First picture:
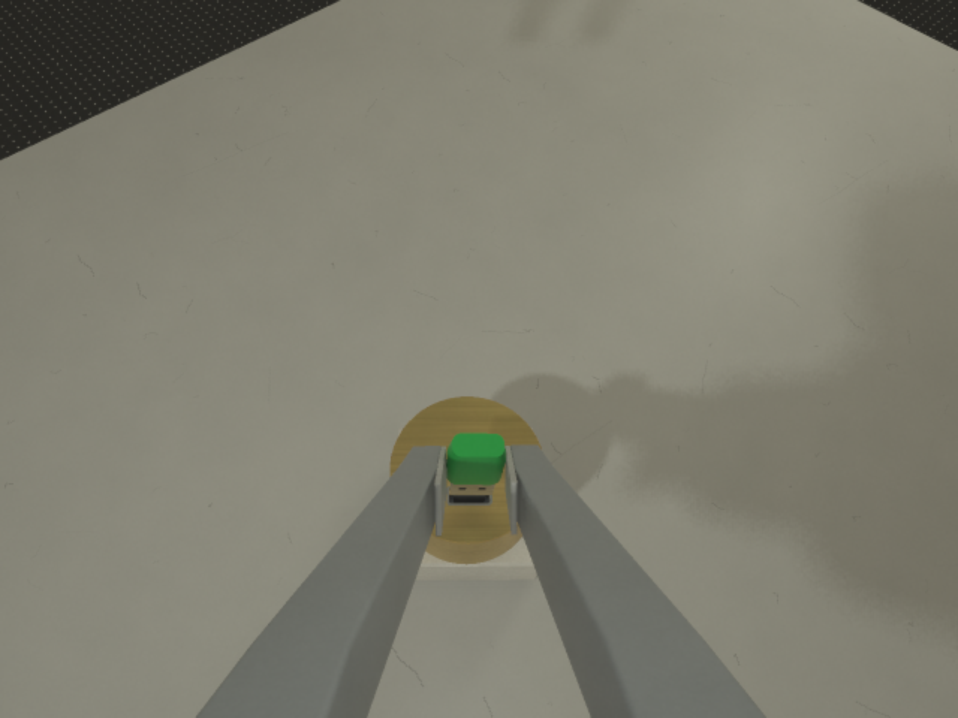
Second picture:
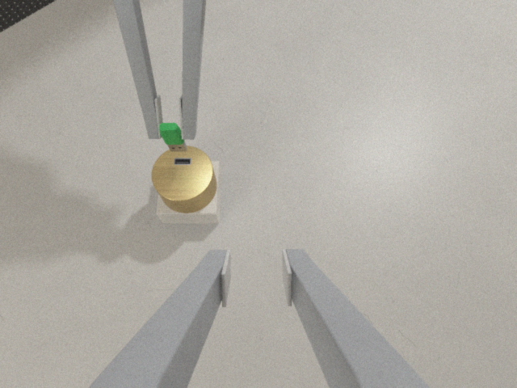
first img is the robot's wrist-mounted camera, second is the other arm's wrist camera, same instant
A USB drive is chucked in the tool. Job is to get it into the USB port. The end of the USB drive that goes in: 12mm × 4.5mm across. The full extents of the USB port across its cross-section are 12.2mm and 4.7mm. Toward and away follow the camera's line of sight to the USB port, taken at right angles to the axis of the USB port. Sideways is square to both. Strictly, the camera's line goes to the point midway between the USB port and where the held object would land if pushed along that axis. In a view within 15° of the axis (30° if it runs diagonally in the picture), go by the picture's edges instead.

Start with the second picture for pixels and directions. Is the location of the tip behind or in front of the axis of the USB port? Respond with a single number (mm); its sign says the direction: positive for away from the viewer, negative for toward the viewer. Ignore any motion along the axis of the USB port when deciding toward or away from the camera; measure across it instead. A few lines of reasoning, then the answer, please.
The second picture: tip at (178,149), USB port at (182,161)
The first picture: tip at (470,487), USB port at (469,495)
Let g be the gap along the axis, d the offset away from the second picture's camera, and s the offset to the right in the second picture
s ≈ 1.0 mm
In the second picture it looks 9.5 mm out along the axis: 0.5 g + 0.86 d = 9.5
In the first picture it looks 2.2 mm out along the axis: 0.31 g - 0.84 d - 0.45 s = 2.2
Solving: g = 14.9 mm, d = 2.4 mm
Answer: 2.4

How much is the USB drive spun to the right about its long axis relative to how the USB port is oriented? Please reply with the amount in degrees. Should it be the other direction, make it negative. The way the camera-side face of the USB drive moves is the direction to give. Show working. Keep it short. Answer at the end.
Across its tip, its midline runs from (171,149) to (186,148)
Matched to the USB port, that would run from (171,149) to (186,148)
So it's rolled about 0°
Answer: 0

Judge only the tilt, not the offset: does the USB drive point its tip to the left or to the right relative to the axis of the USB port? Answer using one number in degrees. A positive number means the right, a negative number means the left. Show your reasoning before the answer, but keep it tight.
Tip at (178,149)
30 mm back along its center line: (168,127)
If it were straight, that would be at (169,127)
The difference has a component of 1.4 px to the left
At about 1.47 px/mm, that's 1.4 / 1.47 = 1.0 mm
Its upper end leans asin(1.0 / 30) = 2° that way, so its tip points to the right
Answer: 2
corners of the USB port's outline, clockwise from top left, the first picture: (449,487), (489,487), (489,503), (449,503)
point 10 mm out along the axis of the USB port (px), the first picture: (470,484)
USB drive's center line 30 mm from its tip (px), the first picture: (478,446)
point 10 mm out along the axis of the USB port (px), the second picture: (179,155)
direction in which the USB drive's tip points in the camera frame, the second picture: [0.06, 0.40, 0.92]
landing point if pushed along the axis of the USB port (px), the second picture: (182,158)
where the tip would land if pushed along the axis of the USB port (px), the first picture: (469,503)
